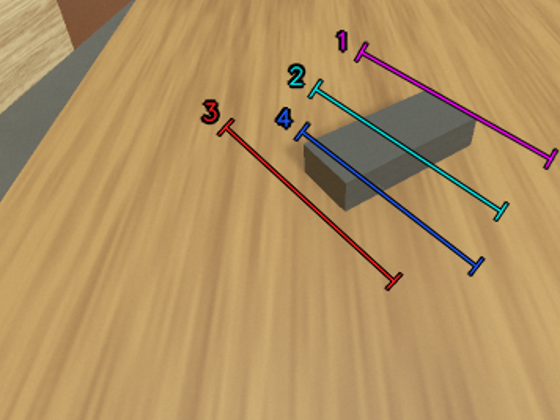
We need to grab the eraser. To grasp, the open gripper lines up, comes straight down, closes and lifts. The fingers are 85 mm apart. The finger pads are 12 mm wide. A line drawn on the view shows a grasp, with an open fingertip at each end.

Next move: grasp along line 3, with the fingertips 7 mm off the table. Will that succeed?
No.
